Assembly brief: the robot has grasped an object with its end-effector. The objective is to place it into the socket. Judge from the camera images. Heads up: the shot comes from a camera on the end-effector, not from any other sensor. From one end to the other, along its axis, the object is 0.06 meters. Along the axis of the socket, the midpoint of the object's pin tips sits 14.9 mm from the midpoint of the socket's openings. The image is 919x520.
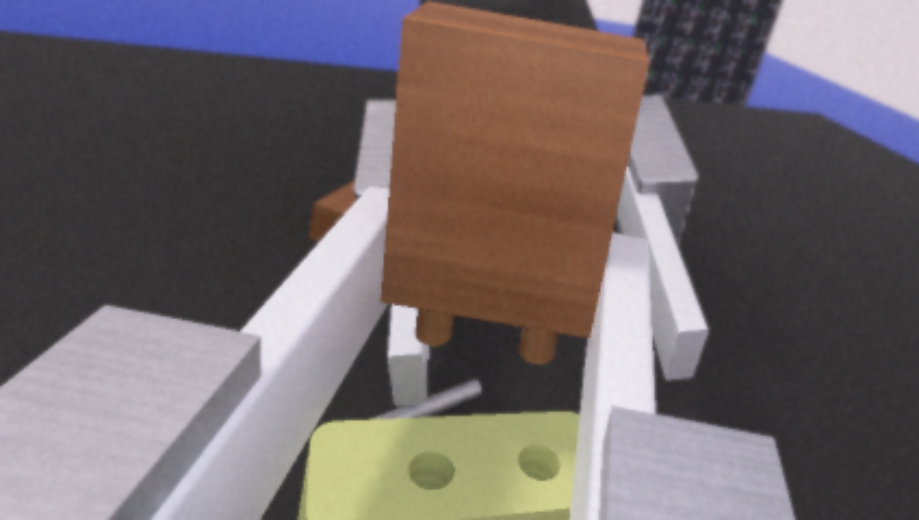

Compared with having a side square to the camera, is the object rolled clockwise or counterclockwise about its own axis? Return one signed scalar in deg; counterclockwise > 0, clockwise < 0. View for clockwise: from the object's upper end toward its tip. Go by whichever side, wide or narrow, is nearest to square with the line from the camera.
-4
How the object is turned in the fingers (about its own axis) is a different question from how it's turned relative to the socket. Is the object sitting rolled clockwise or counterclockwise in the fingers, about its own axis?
counterclockwise
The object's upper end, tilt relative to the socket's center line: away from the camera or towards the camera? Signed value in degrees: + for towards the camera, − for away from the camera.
2
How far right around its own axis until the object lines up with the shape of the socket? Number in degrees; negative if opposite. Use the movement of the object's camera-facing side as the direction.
21
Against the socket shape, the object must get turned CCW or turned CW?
CCW
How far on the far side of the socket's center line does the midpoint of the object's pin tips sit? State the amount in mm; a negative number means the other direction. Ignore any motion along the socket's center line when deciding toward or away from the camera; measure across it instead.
11.9
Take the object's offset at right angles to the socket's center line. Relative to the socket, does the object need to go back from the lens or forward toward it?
Forward toward the lens, 11.9 mm.
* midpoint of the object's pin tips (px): [484, 345]
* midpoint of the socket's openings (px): [487, 466]
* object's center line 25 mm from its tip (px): [502, 226]
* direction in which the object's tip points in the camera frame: [-0.17, 0.92, 0.35]
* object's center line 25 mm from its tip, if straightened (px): [514, 226]
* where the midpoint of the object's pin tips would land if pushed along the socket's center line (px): [468, 408]
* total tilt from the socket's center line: 5°
